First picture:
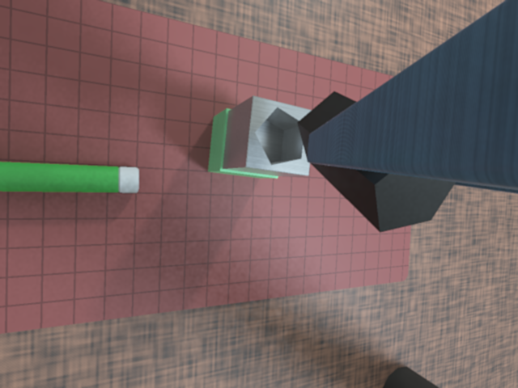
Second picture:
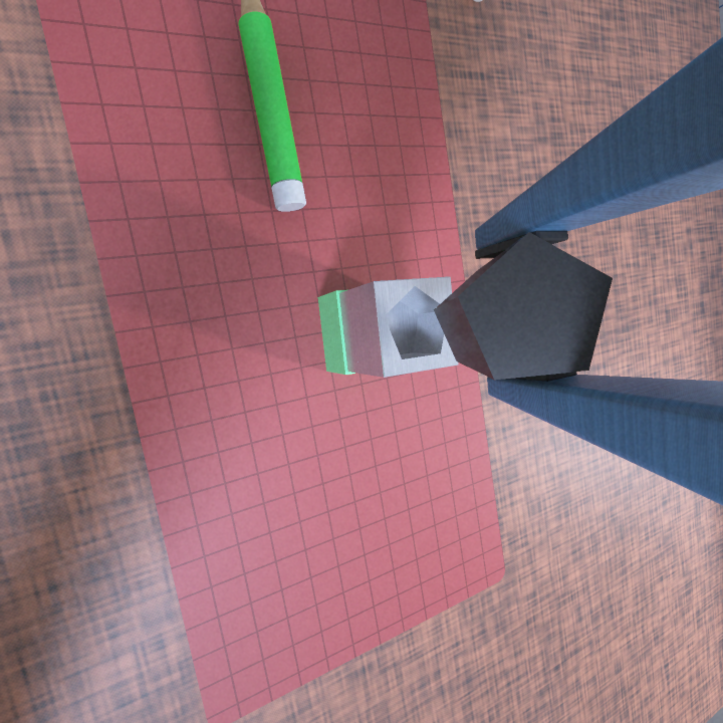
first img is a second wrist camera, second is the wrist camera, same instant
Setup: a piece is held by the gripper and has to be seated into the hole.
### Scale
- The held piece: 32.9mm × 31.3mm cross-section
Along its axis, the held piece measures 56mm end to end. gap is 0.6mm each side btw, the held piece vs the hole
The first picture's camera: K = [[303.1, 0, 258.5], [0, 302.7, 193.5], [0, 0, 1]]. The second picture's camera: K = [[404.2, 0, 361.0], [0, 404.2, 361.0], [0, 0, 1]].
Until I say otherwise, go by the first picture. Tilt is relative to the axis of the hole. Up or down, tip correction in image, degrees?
Down 26°

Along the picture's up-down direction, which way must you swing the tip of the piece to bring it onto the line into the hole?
Downward

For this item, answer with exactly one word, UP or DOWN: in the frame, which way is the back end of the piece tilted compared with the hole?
DOWN

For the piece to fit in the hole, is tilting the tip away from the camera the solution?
No

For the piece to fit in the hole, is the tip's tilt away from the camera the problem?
Yes

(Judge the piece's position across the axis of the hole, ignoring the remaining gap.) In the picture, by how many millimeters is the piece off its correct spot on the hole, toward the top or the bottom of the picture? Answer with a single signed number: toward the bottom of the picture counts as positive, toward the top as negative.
+1.5 mm
